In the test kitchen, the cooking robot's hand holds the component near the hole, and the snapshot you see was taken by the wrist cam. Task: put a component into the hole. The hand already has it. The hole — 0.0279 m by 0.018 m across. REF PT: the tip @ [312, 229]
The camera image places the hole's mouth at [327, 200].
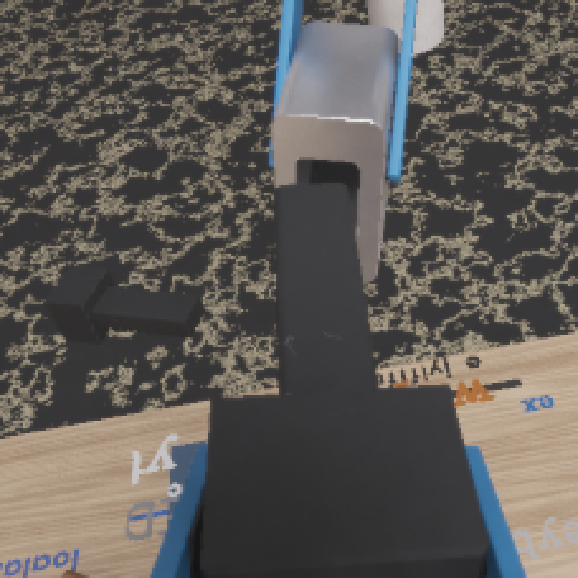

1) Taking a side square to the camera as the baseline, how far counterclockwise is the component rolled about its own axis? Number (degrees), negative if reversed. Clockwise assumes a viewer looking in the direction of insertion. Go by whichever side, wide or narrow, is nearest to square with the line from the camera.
-3

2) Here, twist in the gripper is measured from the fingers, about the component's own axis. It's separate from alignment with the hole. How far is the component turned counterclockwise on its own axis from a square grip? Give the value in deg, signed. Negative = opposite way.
0

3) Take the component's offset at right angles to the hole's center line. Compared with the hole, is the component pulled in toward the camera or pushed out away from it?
Pulled in

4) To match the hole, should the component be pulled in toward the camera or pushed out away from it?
Pushed out

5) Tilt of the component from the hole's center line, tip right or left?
left

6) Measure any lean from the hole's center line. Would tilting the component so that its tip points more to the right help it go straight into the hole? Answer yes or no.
yes

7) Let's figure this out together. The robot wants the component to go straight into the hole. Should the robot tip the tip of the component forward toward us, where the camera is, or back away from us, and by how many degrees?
Forward toward us, 10 degrees.

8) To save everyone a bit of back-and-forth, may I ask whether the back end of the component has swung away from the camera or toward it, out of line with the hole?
Toward

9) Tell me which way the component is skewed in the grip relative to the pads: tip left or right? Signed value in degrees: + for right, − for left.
-4

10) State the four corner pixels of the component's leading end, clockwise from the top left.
[278, 186], [343, 183], [343, 268], [283, 271]

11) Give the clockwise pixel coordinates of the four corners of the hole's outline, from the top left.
[294, 158], [359, 164], [357, 239], [297, 233]

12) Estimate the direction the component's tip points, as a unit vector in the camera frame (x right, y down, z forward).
[-0.09, -0.64, 0.76]

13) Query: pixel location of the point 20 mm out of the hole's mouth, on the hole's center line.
[316, 249]

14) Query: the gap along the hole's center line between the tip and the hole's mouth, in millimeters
31.0 mm

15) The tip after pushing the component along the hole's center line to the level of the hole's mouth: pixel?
[329, 151]
